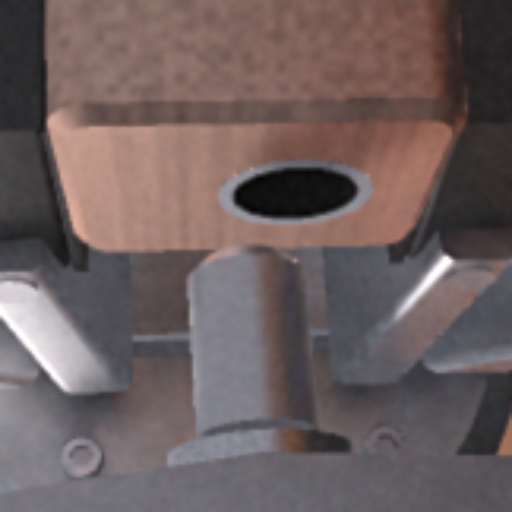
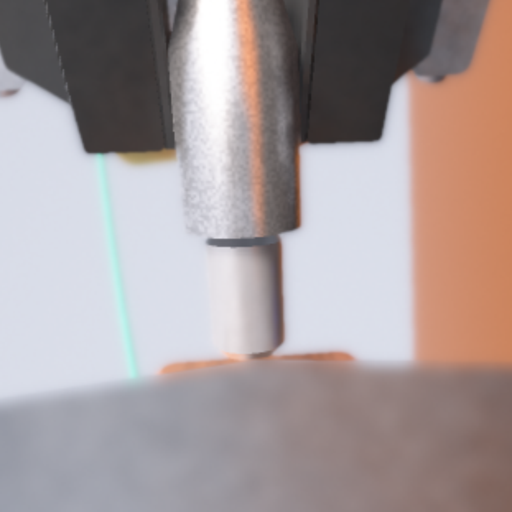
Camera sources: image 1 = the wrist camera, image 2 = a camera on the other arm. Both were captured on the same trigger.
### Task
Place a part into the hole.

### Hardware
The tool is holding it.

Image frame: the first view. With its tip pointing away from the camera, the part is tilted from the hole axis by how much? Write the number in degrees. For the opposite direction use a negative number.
+2
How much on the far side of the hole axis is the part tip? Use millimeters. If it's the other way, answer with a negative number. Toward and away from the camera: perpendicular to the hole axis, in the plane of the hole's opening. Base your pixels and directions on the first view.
-0.5
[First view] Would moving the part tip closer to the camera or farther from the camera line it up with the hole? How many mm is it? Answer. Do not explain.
farther, 0.5 mm
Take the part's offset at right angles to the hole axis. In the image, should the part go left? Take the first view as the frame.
No
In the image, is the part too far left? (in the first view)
Yes
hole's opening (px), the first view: (295, 194)
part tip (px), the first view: (246, 261)
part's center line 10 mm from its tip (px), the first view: (255, 397)
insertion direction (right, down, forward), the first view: [-0.05, -0.98, 0.19]
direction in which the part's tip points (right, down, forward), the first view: [-0.07, -0.97, 0.23]
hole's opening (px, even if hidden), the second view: (284, 389)
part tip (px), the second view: (249, 351)
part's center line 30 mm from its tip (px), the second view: (233, 60)
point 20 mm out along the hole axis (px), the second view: (275, 218)
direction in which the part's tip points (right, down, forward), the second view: [0.04, 0.93, 0.37]
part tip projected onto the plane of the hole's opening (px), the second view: (252, 391)
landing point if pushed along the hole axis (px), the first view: (242, 193)
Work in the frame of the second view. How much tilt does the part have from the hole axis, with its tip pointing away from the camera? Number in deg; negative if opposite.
-2
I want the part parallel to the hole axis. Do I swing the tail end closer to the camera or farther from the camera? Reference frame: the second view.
closer
